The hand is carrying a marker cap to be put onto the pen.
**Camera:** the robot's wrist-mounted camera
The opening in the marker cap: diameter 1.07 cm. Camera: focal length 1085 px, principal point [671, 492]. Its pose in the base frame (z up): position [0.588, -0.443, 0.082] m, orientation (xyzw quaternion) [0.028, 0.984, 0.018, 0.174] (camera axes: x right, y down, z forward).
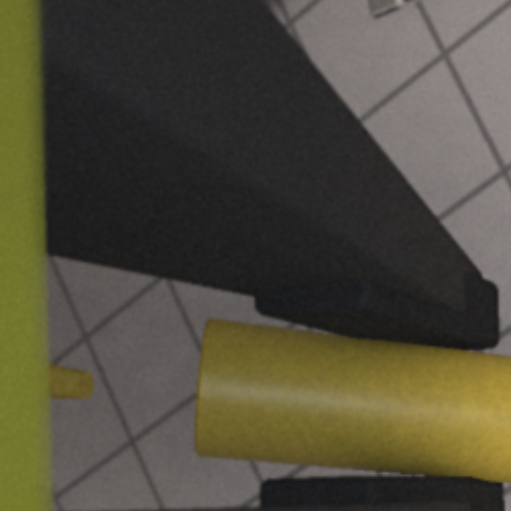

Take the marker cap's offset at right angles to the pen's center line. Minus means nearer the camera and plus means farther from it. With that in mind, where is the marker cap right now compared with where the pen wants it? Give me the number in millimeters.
-4.4 mm

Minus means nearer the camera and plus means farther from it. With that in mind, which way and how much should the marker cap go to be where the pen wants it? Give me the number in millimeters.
+4.4 mm

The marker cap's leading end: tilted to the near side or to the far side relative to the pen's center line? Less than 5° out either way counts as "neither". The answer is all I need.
Near side

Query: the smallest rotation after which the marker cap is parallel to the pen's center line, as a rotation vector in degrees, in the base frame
[4, 21, 0]

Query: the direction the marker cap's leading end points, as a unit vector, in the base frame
[0.75, -0.15, 0.64]

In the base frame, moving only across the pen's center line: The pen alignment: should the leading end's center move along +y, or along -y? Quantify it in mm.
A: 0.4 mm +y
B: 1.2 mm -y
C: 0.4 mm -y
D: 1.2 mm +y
D

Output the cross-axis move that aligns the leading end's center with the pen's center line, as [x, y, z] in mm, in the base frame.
[1.6, 1.2, -4.1]

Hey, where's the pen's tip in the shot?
[86, 385]

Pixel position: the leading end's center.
[201, 387]

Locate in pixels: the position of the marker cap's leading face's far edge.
[206, 388]

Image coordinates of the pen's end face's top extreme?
[87, 371]

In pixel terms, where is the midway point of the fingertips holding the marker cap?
[456, 415]

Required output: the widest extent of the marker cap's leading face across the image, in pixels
139

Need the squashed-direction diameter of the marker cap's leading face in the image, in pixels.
10

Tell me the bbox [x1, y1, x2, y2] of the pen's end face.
[78, 371, 94, 399]

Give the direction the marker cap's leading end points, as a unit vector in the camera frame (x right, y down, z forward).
[-0.94, -0.08, -0.34]

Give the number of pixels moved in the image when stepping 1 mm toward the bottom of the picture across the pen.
9.6

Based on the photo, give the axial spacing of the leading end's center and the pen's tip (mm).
14.2

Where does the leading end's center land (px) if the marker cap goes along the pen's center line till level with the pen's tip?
[63, 369]

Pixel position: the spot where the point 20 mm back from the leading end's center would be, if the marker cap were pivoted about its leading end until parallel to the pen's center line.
[398, 411]

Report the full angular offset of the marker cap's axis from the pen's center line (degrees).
21
